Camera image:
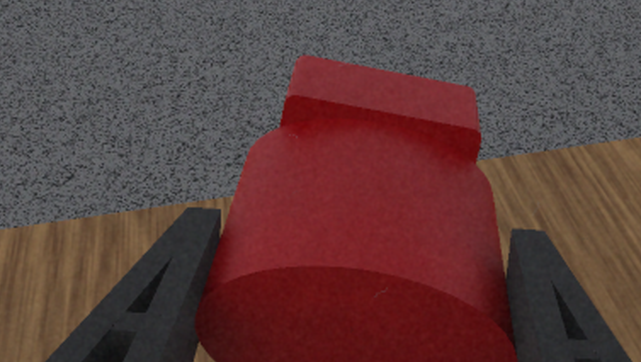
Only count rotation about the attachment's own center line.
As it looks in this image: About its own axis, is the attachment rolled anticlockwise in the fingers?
No
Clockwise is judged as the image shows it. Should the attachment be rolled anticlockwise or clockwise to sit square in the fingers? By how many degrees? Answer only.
Anticlockwise, 7°
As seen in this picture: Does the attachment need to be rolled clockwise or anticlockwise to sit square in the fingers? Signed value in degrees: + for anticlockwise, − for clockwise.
7
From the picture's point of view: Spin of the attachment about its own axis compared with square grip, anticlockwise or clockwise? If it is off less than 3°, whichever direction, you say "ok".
Clockwise
